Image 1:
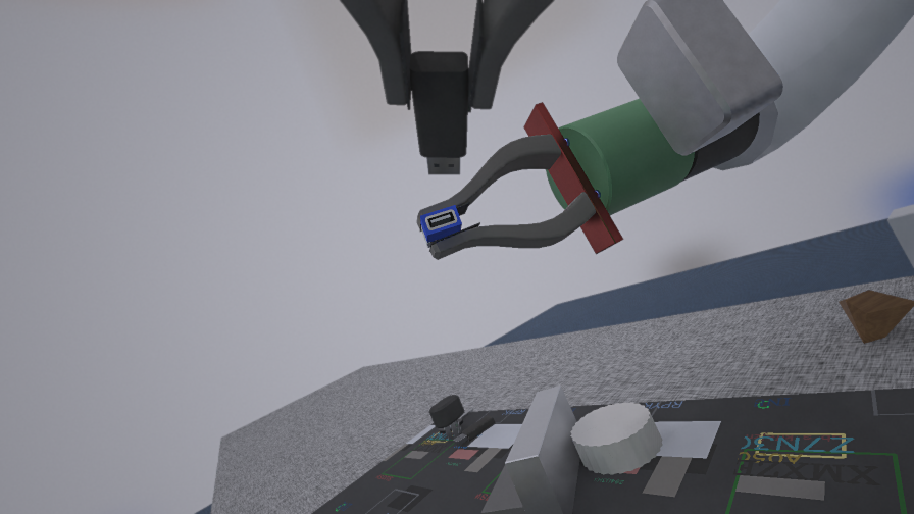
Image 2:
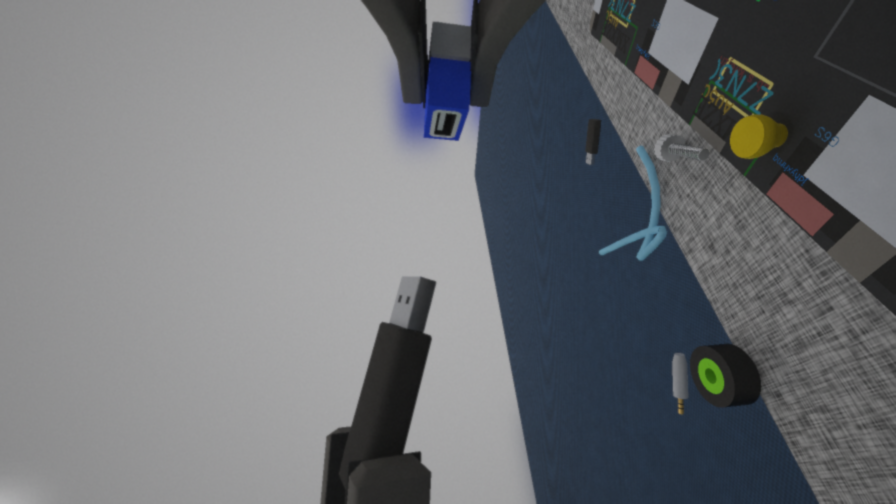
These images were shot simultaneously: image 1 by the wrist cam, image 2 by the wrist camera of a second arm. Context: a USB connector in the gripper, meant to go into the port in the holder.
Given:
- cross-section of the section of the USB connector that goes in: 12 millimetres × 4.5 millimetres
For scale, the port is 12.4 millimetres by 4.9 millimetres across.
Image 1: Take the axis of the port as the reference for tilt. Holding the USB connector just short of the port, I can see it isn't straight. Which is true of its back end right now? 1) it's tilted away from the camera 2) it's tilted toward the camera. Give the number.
1

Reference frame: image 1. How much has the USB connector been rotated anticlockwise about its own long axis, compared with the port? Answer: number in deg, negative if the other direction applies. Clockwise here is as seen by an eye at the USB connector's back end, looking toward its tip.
-20.5

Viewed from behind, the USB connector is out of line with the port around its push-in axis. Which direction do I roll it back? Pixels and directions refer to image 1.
Counterclockwise

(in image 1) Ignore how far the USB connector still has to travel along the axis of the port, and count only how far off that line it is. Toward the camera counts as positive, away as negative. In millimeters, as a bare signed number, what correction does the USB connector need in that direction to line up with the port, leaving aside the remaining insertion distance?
5.2

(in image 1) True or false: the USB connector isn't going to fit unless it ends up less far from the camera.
True

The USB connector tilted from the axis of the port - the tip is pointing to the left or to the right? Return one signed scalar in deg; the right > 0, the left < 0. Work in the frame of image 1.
4.0

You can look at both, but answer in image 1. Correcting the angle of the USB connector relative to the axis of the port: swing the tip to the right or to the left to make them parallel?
left
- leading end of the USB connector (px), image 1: (444, 170)
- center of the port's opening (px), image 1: (441, 219)
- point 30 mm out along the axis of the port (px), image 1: (442, 195)
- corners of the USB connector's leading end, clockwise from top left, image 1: (428, 165), (460, 165), (460, 175), (428, 175)
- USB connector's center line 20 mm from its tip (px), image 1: (442, 132)
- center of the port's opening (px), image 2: (444, 124)
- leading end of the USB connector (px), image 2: (418, 278)
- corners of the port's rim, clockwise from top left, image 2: (437, 112), (457, 114), (450, 136), (433, 134)
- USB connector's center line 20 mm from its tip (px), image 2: (396, 362)
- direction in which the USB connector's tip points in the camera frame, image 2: [0.24, -0.95, 0.20]
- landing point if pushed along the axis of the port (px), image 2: (427, 119)
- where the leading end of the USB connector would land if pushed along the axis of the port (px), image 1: (442, 209)

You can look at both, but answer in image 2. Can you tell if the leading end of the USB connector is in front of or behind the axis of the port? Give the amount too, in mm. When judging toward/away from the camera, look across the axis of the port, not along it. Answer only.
2.4 mm in front

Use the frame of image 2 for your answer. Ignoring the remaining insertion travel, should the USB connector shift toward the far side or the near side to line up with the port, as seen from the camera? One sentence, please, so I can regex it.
It should shift toward the far side.

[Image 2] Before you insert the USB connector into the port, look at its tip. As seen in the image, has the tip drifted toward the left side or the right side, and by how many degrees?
The right side, 11.7 degrees

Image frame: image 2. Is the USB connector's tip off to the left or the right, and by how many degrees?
The right, 11.7°
